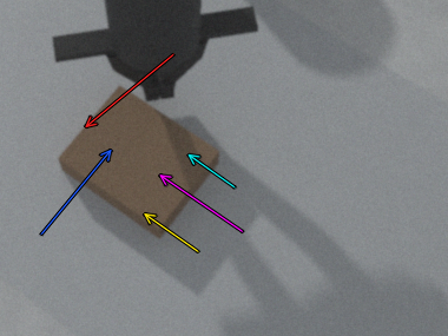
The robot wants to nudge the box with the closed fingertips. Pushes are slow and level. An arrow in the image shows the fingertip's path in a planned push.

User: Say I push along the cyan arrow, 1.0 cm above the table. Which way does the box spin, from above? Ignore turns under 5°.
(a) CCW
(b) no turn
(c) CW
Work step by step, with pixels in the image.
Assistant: The push goes from [234, 187] to [189, 155].
In the image, it goes mostly left.
The center of mass is at [139, 160].
The push's line passes above the center of mass.
Pushing left, above the center of mass, turns it counterclockwise.
Answer: a
